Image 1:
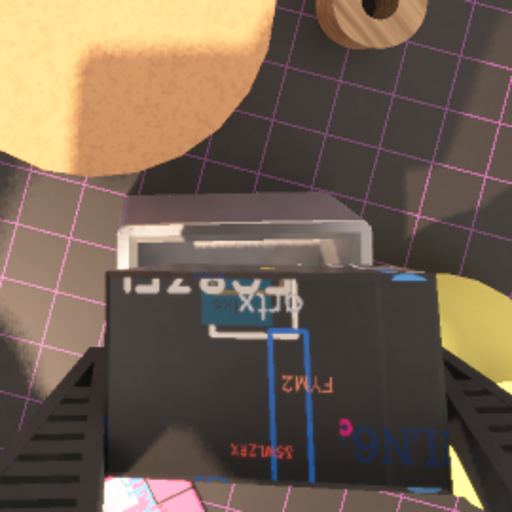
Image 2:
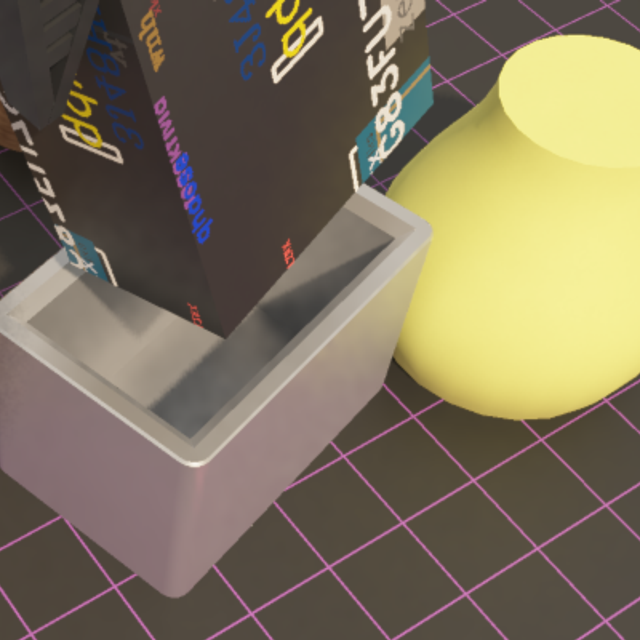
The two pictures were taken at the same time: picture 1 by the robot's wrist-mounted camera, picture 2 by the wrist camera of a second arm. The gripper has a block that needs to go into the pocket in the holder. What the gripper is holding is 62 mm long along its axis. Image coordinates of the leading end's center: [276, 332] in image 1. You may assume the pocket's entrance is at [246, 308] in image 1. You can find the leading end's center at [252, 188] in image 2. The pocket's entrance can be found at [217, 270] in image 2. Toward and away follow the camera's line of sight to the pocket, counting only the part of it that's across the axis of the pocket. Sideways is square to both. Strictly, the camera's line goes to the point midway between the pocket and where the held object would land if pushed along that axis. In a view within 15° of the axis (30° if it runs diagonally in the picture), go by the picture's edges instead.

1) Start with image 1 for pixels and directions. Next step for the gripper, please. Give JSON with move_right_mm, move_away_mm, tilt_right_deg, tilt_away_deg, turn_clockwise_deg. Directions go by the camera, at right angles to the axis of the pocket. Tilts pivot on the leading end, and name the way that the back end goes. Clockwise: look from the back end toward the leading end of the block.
{"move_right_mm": -4.3, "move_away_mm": -2.6, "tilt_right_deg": 4, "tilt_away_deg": 16, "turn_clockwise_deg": 0}
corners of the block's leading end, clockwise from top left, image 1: [171, 268], [382, 269], [390, 401], [172, 393]
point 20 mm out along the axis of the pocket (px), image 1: [258, 339]
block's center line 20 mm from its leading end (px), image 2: [225, 79]
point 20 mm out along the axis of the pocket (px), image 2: [231, 172]
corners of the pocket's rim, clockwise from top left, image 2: [25, 313], [238, 133], [398, 229], [191, 431]
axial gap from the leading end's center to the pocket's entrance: 13.7 mm
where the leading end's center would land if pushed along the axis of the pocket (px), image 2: [241, 254]
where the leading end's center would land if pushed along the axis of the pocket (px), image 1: [267, 311]
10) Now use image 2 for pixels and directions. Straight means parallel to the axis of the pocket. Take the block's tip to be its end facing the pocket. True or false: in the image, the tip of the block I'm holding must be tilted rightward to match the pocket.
False
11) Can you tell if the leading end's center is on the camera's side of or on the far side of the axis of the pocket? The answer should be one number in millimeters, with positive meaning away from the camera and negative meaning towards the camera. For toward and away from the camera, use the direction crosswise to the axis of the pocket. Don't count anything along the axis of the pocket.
3.8
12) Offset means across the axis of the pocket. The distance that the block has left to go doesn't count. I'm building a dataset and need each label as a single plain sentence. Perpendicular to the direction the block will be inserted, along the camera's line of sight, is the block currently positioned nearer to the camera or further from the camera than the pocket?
It is positioned further from the camera.
